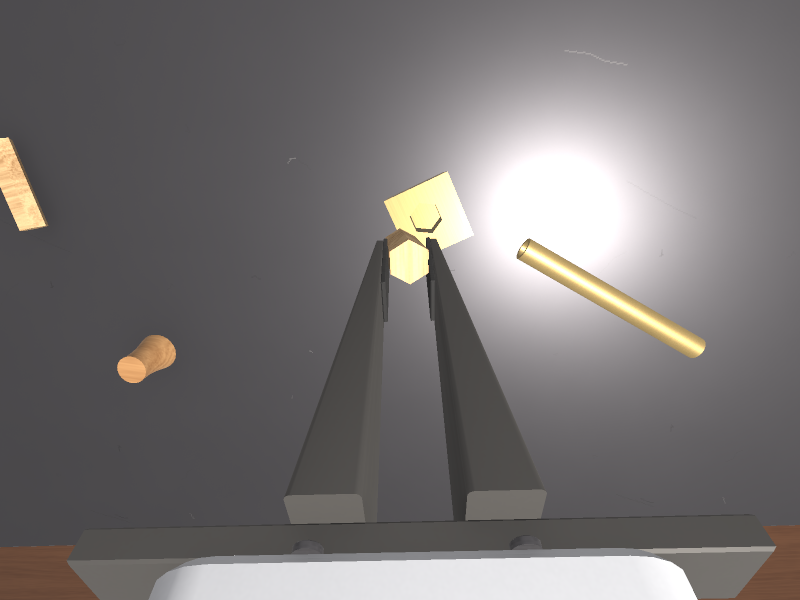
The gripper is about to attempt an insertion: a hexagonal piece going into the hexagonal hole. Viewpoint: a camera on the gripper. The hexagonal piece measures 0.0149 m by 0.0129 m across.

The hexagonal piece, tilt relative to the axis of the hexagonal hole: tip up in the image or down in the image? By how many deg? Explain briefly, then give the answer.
Tip at (400, 245)
50 mm back along its center line: (409, 261)
If it were straight, that would be at (396, 267)
The difference has a component of 5.6 px up in the image
At about 2.97 px/mm, that's 5.6 / 2.97 = 1.9 mm
Its back end leans asin(1.9 / 50) = 2° that way, so its tip points down in the image
Answer: Down, 2 deg
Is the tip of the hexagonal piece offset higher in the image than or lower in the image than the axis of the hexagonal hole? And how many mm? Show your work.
Tip at (400, 245), hexagonal hole at (425, 218)
Gap along the axis ≈ 40.1 mm
Pushed straight in, it lands at (402, 233)
Its miss has a component of 15.8 px down in the image
Scale that way ≈ 1.93 px/mm
Offset = 15.8 / 1.93 = 8.2 mm
Answer: Lower, 8.2 mm
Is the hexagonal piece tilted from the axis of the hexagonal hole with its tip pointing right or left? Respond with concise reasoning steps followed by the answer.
Tip at (400, 245)
50 mm back along its center line: (409, 261)
If it were straight, that would be at (396, 267)
The difference has a component of 12.9 px right
At about 3.01 px/mm, that's 12.9 / 3.01 = 4.3 mm
Its back end leans asin(4.3 / 50) = 5° that way, so its tip points left
Answer: Left
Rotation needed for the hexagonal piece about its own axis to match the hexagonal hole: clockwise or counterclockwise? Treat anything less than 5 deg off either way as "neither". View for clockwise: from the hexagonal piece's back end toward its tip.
Counterclockwise
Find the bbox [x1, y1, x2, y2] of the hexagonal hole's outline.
[410, 203, 441, 232]
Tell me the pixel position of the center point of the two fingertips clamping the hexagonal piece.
(407, 256)
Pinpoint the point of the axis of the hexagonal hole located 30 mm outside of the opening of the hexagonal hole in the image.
(427, 224)
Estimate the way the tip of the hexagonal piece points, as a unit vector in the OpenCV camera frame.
[-0.06, -0.23, 0.97]
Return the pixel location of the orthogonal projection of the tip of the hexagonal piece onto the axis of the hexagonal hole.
(428, 226)
